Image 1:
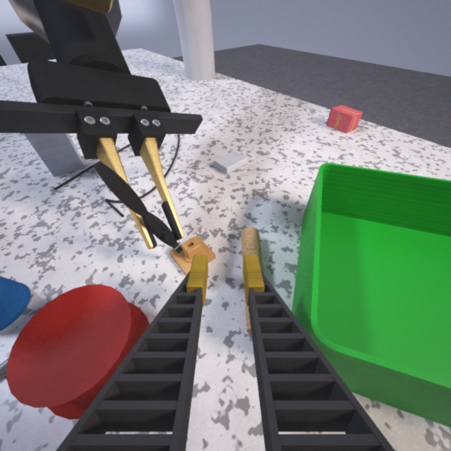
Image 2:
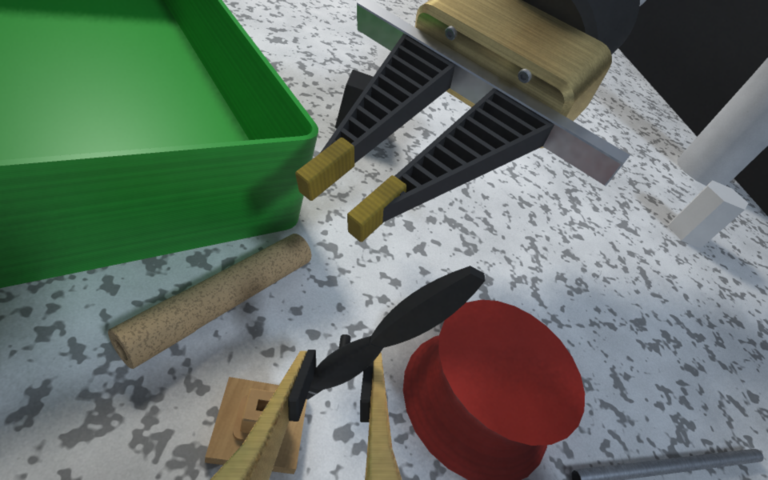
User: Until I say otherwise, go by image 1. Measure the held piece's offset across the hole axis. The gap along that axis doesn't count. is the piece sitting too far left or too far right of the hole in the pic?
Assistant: too far left
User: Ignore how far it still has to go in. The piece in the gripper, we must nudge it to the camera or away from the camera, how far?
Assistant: Away from the camera, 6.8 mm.
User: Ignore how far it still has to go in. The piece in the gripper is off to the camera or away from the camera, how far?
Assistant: To the camera, 6.8 mm.
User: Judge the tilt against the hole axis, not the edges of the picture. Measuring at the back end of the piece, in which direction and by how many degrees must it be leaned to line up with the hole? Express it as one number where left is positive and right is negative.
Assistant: -18°
